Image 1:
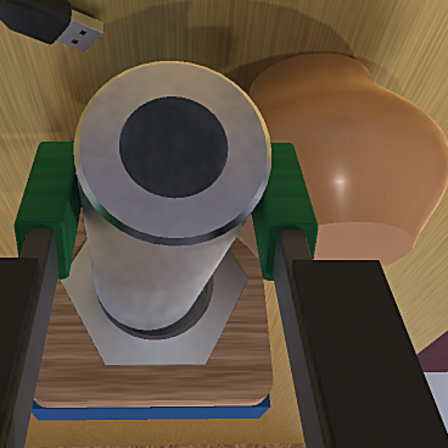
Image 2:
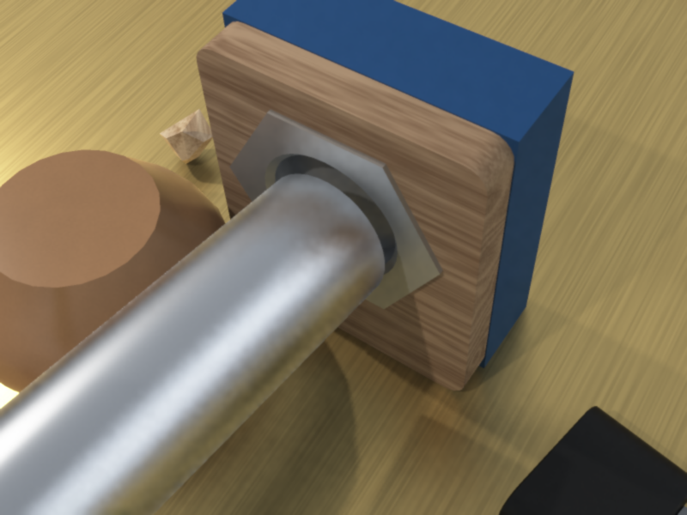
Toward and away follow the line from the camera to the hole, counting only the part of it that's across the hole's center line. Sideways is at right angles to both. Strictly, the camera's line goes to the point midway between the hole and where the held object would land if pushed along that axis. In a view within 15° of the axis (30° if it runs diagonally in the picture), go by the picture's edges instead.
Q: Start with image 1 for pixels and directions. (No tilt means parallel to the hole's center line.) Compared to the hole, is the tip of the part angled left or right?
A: Left.

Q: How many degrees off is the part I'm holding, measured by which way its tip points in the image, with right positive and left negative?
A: -2°

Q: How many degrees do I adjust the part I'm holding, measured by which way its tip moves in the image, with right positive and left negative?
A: 2°

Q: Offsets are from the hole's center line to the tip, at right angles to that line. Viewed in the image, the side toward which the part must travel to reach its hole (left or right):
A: Right

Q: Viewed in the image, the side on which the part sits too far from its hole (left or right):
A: Left

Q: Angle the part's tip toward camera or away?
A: toward

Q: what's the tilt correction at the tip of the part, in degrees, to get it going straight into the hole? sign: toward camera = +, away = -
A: +8°

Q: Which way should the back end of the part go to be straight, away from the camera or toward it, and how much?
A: Away from the camera, 8 degrees.
